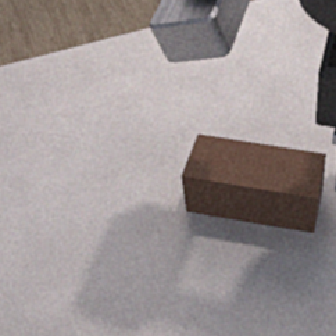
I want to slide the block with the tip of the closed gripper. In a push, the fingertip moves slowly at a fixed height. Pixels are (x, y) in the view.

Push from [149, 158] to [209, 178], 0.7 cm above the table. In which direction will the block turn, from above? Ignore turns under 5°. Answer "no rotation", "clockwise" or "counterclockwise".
no rotation
